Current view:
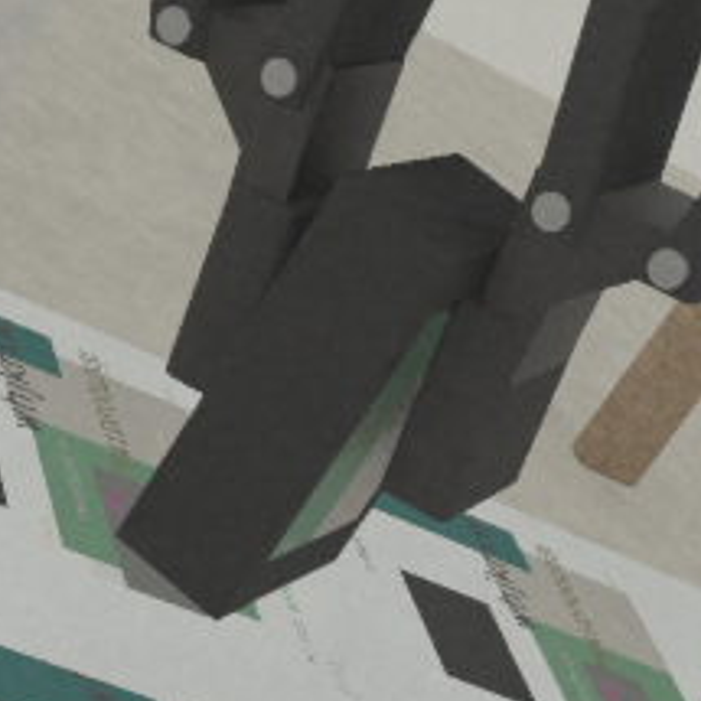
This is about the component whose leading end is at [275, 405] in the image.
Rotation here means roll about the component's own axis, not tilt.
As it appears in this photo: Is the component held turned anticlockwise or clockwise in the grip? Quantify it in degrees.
Clockwise, 11°
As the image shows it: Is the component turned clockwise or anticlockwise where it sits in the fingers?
Clockwise
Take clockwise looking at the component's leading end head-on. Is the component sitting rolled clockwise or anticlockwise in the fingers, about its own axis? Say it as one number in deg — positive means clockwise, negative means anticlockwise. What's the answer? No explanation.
11
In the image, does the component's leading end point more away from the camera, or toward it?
Toward
